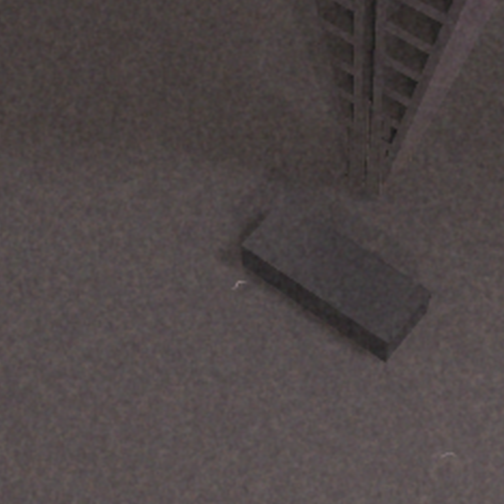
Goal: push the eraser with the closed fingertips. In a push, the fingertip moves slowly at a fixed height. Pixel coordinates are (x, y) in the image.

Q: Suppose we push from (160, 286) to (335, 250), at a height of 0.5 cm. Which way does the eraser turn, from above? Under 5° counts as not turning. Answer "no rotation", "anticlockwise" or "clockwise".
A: clockwise
